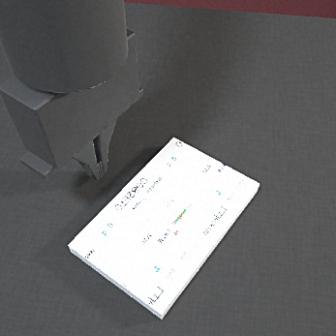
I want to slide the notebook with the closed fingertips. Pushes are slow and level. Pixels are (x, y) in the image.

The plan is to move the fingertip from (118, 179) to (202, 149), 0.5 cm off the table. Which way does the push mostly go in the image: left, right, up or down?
right

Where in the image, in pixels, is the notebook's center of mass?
(168, 216)

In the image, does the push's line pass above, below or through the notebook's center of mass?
Above it

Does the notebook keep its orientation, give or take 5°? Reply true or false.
false
